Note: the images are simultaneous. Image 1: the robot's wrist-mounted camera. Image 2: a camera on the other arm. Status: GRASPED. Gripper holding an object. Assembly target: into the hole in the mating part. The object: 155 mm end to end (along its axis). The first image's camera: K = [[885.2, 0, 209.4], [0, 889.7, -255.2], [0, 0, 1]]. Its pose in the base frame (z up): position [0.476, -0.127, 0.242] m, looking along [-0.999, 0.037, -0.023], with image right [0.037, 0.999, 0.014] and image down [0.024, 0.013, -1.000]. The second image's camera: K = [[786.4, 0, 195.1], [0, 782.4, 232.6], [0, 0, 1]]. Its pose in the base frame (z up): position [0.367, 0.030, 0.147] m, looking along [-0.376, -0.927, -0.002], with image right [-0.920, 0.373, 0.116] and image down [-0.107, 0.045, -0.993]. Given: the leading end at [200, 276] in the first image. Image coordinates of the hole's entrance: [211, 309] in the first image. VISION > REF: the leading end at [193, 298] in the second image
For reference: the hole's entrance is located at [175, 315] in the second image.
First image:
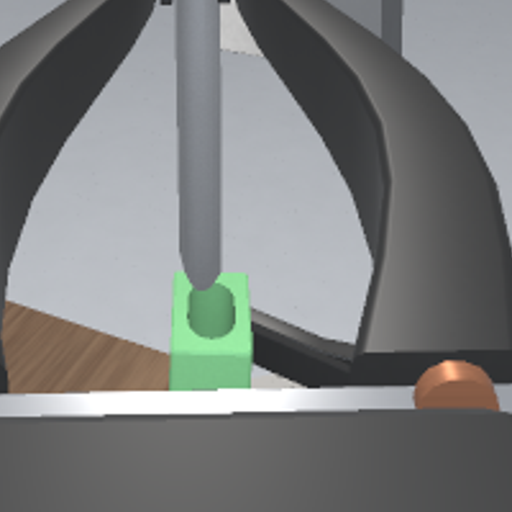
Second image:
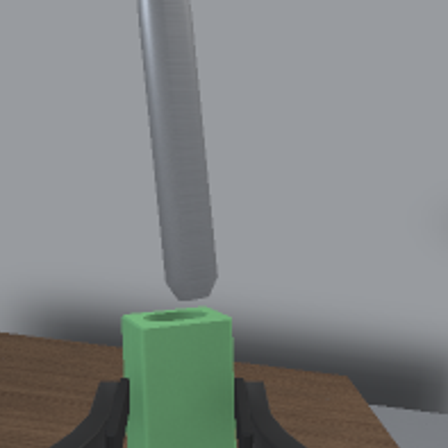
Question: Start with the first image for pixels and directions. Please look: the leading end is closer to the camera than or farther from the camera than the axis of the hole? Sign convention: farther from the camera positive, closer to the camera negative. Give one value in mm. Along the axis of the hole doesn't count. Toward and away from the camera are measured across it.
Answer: 5

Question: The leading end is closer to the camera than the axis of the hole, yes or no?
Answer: no

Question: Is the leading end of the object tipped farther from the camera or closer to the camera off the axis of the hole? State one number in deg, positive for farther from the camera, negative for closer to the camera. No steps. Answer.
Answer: 3

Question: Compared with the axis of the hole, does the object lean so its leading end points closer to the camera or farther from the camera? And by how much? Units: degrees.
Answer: farther, 3°

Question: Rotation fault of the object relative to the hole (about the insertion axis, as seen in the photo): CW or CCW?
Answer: CCW
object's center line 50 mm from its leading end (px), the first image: [197, 49]
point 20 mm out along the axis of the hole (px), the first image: [215, 217]
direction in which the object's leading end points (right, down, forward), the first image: [0.01, 0.97, 0.24]
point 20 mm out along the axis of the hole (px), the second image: [171, 218]
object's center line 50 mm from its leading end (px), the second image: [169, 58]
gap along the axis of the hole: 3 mm
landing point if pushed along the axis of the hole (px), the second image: [194, 311]
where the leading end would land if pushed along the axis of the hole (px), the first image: [200, 288]

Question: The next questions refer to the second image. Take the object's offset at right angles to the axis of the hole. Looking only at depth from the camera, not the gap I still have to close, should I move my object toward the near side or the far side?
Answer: Toward the near side.

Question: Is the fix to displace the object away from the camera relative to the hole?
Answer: No
